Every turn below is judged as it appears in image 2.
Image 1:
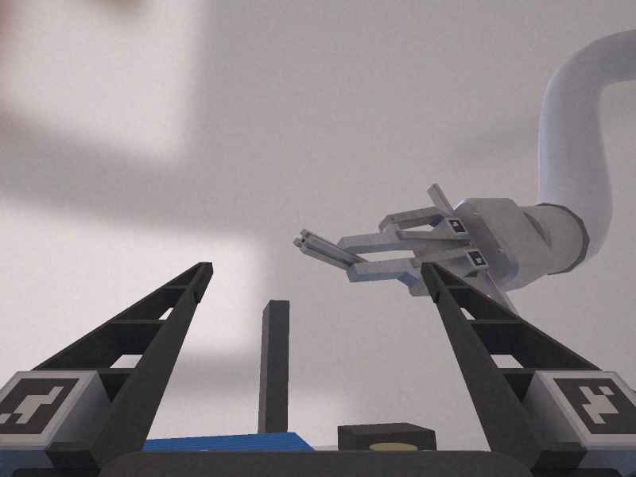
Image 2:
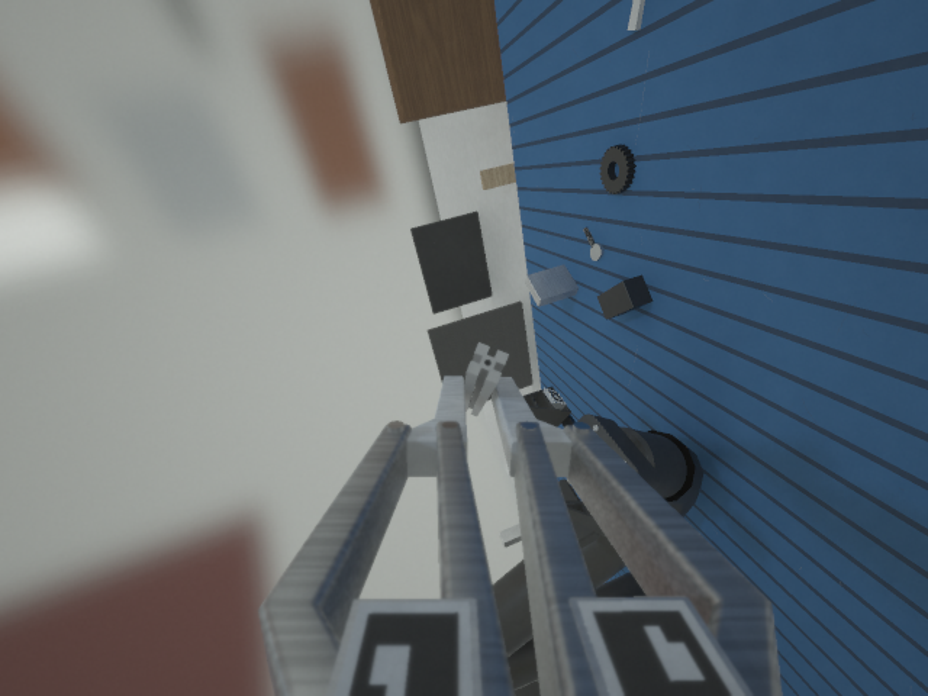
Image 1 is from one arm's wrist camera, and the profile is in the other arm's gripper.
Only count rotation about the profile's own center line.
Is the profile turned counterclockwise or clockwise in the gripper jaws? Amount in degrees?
22 deg clockwise
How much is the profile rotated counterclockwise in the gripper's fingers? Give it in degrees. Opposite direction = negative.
-22
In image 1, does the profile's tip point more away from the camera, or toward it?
toward
